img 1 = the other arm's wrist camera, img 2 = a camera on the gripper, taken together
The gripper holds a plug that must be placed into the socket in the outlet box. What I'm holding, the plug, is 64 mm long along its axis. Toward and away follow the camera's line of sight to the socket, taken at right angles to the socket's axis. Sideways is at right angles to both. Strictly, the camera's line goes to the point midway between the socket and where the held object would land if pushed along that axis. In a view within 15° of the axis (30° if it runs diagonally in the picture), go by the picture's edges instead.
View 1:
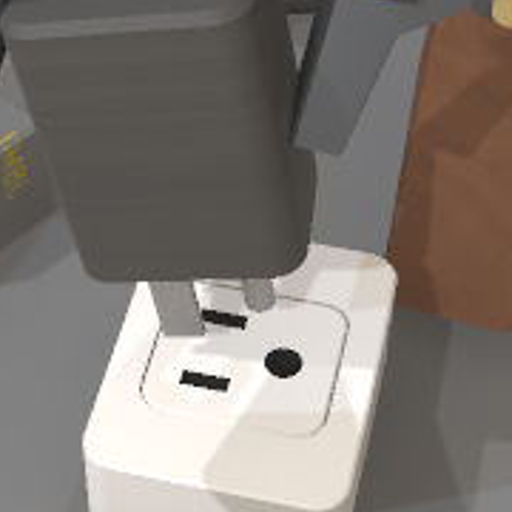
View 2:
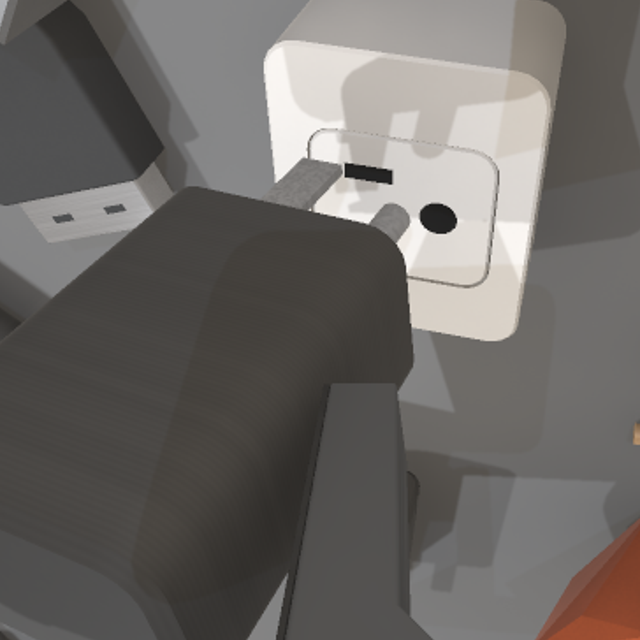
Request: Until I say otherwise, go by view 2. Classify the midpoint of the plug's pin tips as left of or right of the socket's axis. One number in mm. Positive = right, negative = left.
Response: -6

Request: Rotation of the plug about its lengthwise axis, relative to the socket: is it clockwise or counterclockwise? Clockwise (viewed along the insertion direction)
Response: counterclockwise

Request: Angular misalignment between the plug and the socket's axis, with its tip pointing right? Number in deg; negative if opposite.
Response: 10.7

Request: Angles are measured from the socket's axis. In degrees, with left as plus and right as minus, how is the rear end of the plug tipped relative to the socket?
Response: +10.7°

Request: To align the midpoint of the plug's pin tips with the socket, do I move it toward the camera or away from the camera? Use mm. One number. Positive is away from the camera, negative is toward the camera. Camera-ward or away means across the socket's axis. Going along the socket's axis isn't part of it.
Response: 3

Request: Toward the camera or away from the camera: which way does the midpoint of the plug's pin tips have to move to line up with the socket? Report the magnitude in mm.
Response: 3 mm away
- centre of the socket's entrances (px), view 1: (246, 355)
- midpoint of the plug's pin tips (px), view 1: (224, 303)
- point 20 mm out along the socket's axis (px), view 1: (249, 270)
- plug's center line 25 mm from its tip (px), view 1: (193, 186)
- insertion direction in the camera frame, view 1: [0.07, 0.62, 0.78]
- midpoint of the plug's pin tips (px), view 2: (360, 207)
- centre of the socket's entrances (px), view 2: (400, 212)
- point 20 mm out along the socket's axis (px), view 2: (365, 299)
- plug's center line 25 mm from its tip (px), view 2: (268, 315)
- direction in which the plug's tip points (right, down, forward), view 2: [0.39, -0.58, 0.71]
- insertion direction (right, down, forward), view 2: [0.20, -0.63, 0.75]
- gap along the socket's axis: 6 mm
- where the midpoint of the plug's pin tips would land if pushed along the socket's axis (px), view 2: (371, 184)
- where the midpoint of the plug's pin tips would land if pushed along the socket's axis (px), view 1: (223, 328)

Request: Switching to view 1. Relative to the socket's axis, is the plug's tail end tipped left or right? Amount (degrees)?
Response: 10.9° left

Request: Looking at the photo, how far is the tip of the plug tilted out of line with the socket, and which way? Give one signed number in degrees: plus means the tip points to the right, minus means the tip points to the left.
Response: 10.9°
